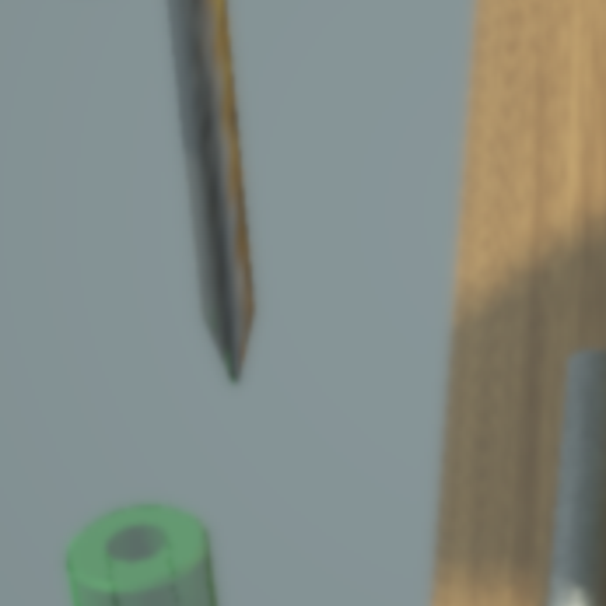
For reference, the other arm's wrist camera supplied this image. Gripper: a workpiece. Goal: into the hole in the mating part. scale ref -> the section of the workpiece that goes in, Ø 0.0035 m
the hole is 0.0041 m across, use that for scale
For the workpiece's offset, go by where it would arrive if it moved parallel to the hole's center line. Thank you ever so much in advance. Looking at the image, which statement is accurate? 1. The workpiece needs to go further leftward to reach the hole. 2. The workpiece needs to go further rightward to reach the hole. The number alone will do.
1
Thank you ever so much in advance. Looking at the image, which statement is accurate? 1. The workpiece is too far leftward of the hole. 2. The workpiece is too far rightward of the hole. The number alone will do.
2
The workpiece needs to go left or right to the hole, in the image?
Left
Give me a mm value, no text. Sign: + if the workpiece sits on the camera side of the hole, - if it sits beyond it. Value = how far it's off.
-1.6
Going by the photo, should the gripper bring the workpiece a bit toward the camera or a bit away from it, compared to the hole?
A bit toward the camera, 1.6 mm.
